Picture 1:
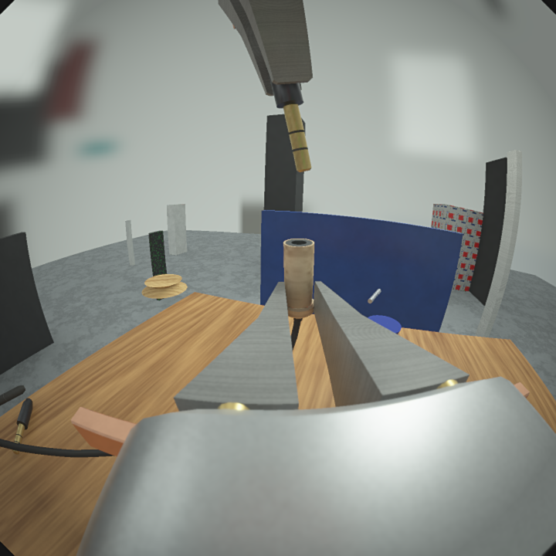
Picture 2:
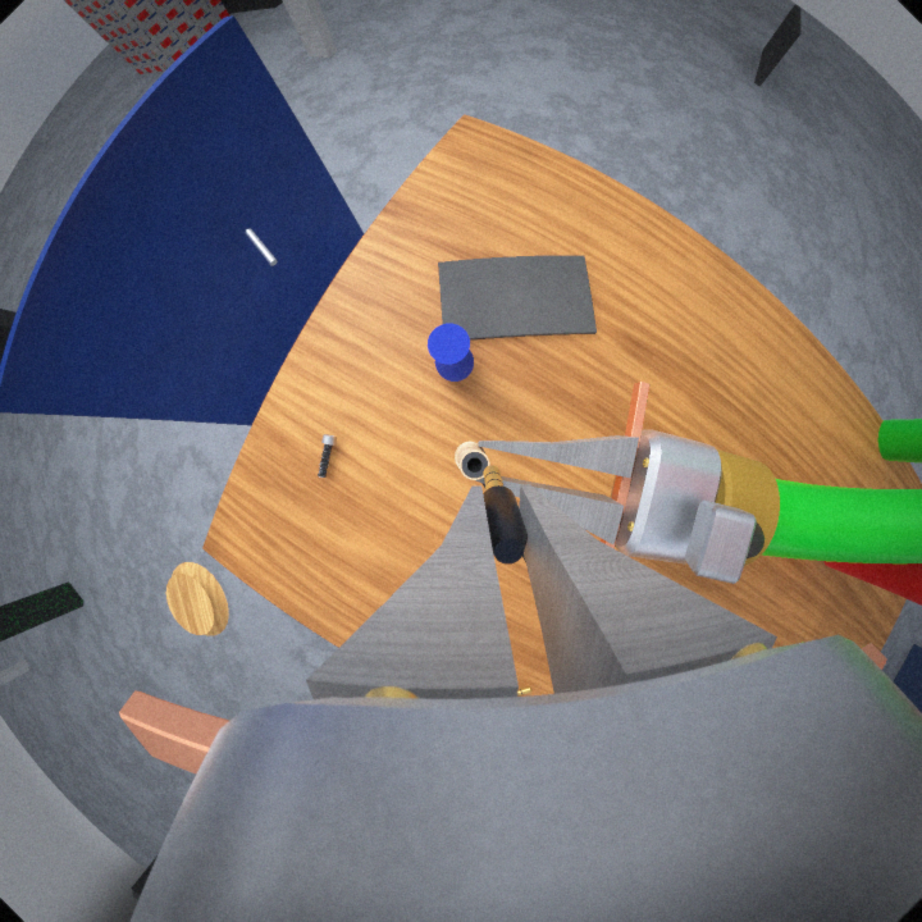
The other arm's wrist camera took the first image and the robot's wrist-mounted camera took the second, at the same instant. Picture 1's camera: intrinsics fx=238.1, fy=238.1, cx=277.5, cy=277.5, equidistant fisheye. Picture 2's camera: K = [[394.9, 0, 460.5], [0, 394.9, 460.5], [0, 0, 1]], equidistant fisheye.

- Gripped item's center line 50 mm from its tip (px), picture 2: [504, 531]
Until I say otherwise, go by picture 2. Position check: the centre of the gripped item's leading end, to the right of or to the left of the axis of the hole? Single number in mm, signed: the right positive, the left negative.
4.0
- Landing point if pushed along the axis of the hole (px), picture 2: [483, 461]
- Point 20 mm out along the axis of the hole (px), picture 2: [478, 471]
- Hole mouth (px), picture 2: [474, 465]
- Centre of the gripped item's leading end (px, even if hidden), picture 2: [491, 472]
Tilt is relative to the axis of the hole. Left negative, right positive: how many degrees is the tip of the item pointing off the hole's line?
2.4°
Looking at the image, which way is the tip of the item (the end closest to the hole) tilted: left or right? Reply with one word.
right
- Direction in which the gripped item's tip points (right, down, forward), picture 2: [0.00, -0.29, 0.96]
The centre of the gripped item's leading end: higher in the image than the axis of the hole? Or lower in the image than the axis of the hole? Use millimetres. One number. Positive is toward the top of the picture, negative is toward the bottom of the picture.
1.5
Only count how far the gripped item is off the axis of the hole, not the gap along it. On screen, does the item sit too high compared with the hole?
Yes
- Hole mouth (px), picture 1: [298, 242]
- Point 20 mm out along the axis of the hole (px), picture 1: [298, 199]
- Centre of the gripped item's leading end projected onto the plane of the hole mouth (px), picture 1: [304, 244]
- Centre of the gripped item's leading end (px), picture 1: [304, 171]
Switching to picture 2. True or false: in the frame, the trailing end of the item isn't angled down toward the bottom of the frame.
False
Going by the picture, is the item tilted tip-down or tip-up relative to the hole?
tip-up
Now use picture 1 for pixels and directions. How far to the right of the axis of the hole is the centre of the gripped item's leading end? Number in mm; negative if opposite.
2.6
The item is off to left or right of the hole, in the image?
Right
